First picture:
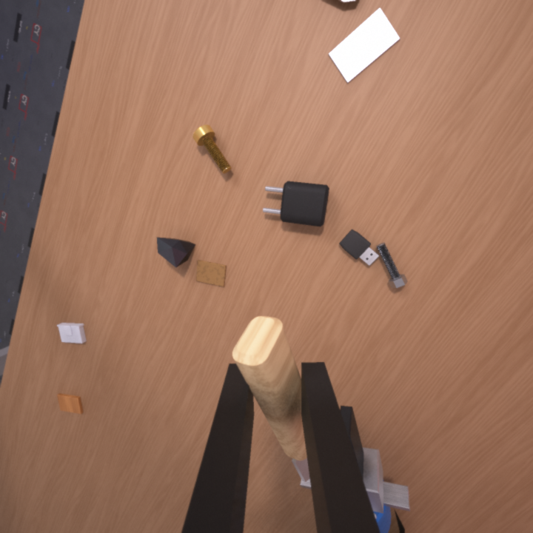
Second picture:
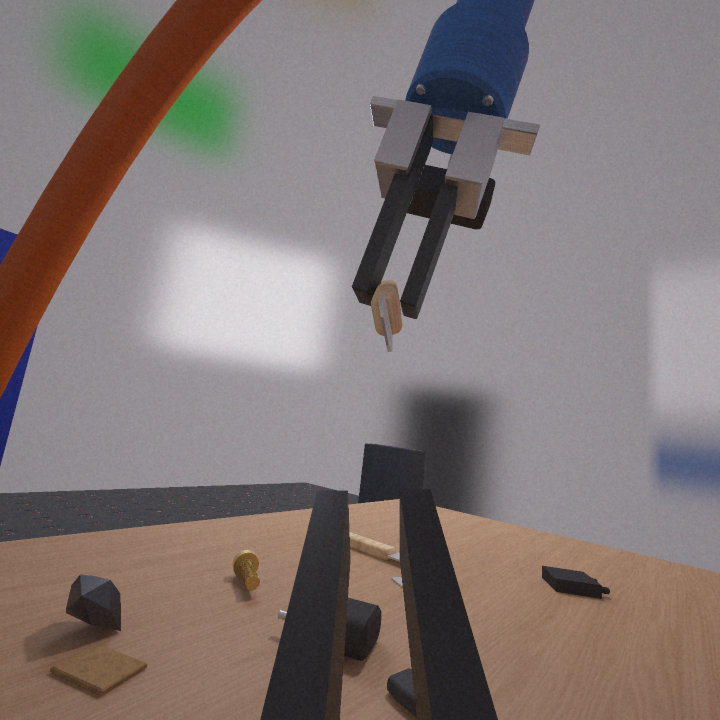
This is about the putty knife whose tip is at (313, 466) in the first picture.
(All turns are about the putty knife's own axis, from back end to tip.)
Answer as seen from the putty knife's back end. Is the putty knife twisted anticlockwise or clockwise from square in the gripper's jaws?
Clockwise
